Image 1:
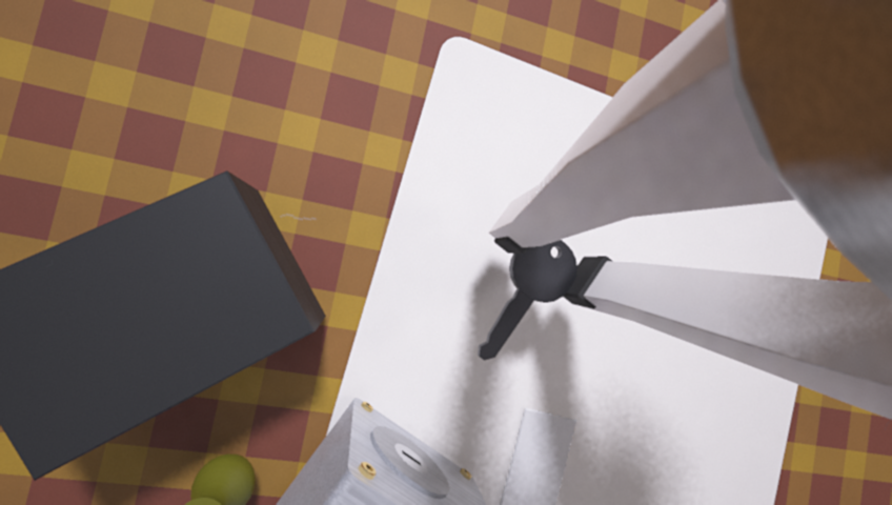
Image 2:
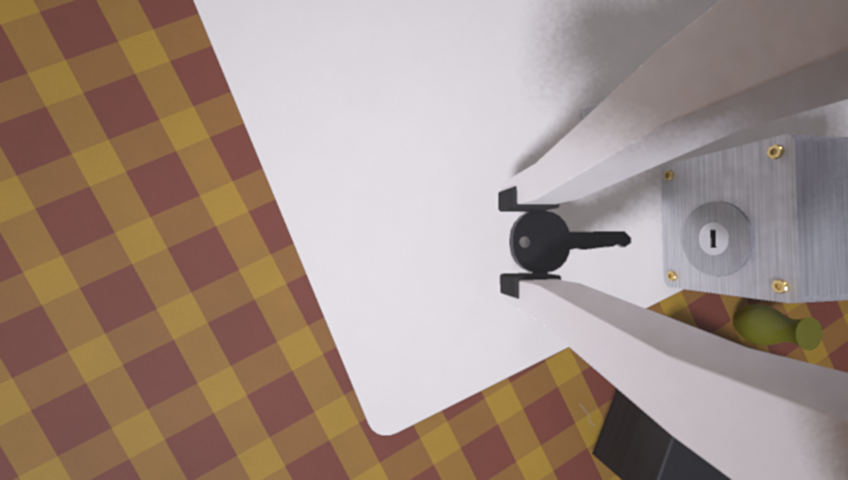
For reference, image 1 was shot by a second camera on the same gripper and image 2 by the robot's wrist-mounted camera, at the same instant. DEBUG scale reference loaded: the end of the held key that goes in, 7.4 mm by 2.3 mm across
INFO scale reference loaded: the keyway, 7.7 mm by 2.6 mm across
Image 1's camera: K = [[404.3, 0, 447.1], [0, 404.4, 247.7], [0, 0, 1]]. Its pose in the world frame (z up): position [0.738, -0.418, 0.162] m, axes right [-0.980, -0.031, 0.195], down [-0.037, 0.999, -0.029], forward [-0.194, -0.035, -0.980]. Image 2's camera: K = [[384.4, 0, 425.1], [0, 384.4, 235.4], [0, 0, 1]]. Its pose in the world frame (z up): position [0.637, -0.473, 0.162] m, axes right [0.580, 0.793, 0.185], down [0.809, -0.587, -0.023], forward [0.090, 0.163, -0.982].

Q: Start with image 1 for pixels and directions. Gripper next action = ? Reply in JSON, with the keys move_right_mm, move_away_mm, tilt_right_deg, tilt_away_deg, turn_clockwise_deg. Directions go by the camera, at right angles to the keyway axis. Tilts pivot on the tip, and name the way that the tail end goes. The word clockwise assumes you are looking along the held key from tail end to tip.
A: {"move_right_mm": 0.1, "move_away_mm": -0.1, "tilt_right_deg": 0, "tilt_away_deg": 0, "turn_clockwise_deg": 0}
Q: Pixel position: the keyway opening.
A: (411, 458)
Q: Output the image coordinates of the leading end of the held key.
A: (480, 357)
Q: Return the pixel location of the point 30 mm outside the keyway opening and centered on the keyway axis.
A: (465, 380)
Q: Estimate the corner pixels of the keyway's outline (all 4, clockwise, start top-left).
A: (401, 450), (420, 462), (421, 466), (402, 453)
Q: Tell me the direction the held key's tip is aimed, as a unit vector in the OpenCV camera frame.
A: [-0.59, 0.80, -0.13]
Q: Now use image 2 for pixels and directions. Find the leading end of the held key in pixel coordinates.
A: (629, 240)
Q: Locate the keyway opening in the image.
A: (713, 238)
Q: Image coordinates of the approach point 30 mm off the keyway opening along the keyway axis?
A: (649, 239)
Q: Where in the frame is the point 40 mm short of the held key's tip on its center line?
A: (535, 241)
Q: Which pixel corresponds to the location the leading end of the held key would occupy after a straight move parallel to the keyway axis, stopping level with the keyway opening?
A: (713, 238)
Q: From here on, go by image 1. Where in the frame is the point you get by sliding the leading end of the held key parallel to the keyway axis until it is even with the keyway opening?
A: (411, 458)
